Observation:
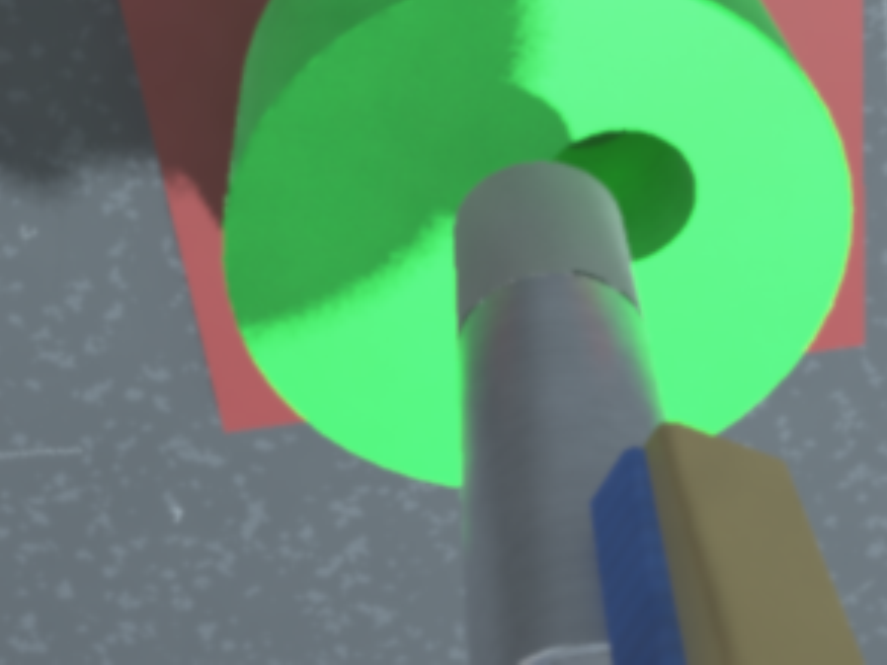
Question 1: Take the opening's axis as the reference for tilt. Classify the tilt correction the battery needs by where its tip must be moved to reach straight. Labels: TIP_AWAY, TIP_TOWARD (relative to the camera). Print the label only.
TIP_TOWARD
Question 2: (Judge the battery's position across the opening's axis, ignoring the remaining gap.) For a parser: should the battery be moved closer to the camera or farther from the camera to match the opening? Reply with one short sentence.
It should be moved farther from the camera.
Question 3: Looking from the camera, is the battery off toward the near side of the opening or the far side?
Near side
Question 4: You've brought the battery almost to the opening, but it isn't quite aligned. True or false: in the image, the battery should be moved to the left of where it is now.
False
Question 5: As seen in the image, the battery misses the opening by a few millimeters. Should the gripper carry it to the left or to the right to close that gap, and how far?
To the right, 11.0 mm
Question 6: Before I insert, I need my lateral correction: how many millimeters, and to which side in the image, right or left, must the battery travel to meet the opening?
11.0 mm, right
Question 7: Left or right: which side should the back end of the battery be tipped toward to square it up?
Right
